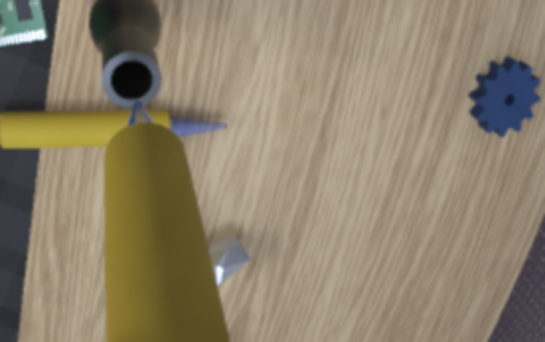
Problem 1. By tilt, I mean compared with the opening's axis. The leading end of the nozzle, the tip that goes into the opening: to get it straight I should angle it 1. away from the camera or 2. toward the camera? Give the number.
1
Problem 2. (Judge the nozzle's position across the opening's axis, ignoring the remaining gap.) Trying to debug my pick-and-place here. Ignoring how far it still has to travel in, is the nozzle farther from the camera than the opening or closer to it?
Closer
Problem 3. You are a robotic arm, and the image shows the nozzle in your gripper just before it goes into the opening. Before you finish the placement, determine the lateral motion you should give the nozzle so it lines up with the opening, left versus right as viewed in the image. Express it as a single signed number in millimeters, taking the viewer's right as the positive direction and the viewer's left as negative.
-0.8 mm
